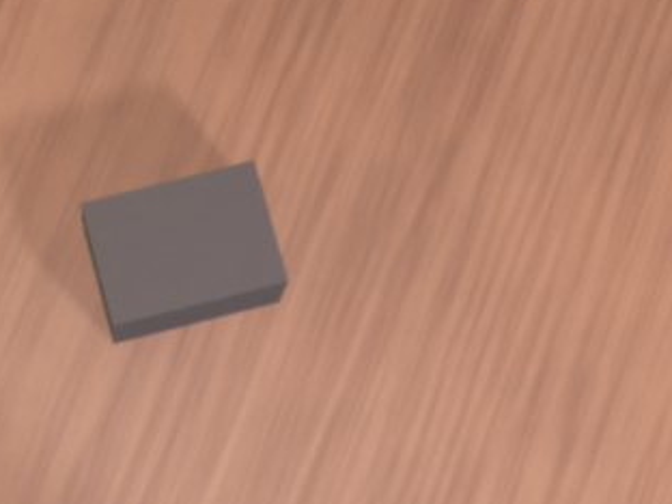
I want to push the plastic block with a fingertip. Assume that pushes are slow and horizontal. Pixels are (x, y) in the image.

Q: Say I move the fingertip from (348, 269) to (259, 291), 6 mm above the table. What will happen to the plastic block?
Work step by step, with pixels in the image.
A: In the image, it goes mostly left.
The center of mass is at (182, 253). Projected to the push's height, it's at (181, 259).
The push's line passes below the center of mass.
Pushing left, below the center of mass, turns it clockwise.
Answer: It slides, and turns clockwise by about 25° (seen from above).
